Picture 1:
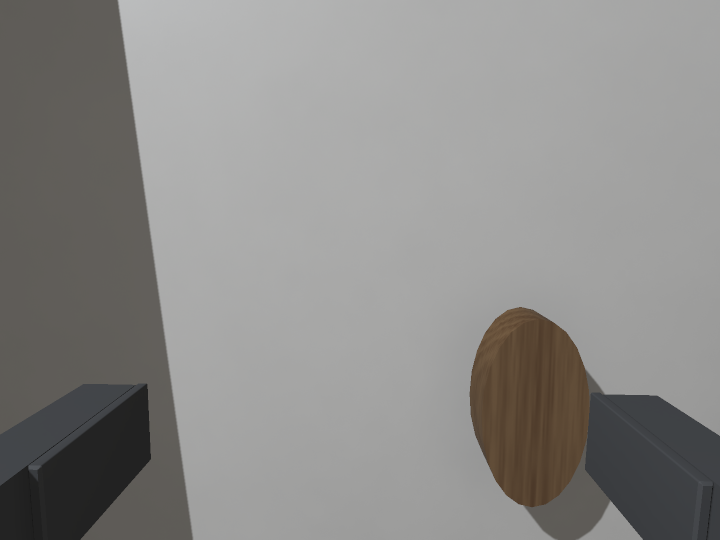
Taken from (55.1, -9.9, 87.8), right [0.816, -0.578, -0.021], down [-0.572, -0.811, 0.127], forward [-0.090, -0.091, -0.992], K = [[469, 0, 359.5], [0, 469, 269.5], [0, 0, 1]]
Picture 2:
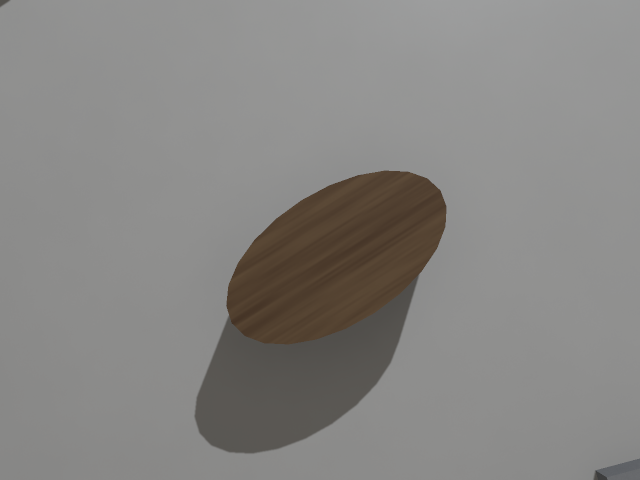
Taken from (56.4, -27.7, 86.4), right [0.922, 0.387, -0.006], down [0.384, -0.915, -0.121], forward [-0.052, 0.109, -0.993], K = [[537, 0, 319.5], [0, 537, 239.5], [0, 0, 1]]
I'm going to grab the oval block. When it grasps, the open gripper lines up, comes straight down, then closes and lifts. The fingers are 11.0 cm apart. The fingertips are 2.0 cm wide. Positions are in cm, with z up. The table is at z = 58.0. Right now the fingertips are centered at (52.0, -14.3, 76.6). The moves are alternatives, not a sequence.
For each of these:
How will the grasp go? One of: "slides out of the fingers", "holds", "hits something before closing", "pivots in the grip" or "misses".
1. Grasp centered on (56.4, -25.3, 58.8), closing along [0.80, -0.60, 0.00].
holds
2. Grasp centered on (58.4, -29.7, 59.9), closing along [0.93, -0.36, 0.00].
hits something before closing
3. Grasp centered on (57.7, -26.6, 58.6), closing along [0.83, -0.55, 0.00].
holds
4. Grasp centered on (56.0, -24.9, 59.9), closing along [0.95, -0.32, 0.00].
holds
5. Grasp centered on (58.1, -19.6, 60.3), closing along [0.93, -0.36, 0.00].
slides out of the fingers
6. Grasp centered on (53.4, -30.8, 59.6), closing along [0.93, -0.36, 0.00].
slides out of the fingers
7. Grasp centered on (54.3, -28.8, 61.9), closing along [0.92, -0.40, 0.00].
misses
